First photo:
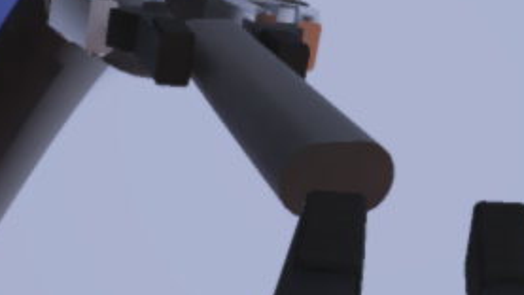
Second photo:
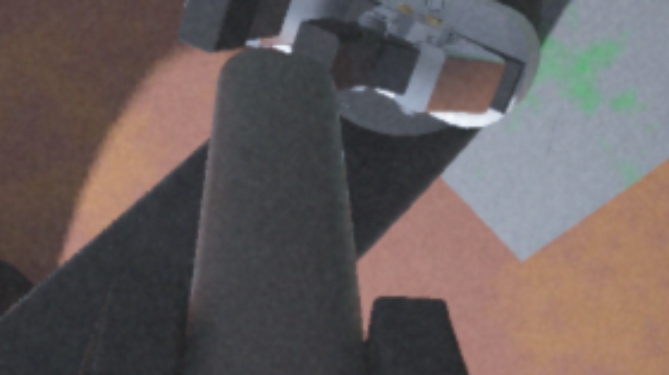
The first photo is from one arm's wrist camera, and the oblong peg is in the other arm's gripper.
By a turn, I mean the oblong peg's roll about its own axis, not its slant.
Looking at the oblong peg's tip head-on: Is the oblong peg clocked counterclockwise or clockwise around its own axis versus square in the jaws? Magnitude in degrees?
5 degrees counterclockwise
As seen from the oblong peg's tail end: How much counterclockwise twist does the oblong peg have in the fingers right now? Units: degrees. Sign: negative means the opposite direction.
-5
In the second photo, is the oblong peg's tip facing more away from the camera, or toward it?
Away
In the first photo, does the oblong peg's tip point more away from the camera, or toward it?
Toward
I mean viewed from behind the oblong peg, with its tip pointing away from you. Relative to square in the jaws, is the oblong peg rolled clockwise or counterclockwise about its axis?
Clockwise
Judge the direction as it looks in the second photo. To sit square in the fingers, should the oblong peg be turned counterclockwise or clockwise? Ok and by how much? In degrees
5 degrees counterclockwise
